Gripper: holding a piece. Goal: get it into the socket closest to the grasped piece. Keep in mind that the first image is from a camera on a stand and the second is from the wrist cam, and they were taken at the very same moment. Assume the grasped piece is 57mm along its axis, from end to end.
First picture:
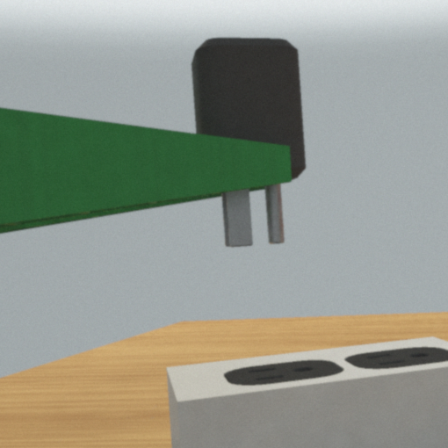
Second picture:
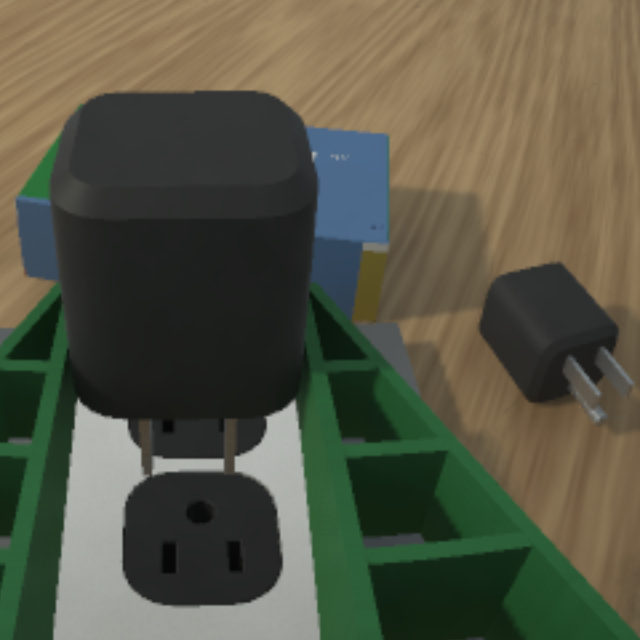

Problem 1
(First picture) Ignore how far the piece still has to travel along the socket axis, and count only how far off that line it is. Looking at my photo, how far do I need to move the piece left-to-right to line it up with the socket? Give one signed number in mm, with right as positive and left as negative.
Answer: +5.5 mm
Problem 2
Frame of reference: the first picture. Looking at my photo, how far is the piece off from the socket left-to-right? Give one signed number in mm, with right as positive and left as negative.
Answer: -5.5 mm
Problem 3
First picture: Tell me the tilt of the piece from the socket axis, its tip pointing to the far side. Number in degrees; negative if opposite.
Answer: -1
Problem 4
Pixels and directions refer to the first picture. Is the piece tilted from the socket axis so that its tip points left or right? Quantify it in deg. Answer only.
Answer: 0°
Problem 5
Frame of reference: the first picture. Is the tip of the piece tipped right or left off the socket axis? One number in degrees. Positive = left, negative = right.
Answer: 0
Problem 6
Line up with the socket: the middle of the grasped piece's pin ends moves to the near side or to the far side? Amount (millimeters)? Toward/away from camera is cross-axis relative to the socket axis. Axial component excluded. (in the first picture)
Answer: near side, 1.9 mm
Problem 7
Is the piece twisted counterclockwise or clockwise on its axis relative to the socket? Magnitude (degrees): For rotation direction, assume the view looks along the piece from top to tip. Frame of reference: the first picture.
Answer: clockwise, 1°
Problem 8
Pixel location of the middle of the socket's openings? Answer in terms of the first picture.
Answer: (283, 371)
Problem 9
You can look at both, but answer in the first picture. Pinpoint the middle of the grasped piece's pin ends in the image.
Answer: (256, 245)
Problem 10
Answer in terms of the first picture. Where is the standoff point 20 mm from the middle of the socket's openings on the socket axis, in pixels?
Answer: (279, 303)
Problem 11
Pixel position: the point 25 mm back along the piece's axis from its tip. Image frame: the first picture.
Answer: (250, 159)
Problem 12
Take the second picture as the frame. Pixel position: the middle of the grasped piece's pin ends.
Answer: (188, 437)
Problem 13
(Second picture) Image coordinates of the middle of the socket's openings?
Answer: (201, 534)
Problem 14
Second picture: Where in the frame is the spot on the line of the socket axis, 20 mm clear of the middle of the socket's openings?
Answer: (202, 476)
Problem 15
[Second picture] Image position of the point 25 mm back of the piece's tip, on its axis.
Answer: (186, 327)
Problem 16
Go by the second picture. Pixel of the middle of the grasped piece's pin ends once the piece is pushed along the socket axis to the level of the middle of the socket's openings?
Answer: (188, 556)
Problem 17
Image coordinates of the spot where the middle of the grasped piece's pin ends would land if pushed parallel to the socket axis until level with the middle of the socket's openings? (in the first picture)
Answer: (264, 372)
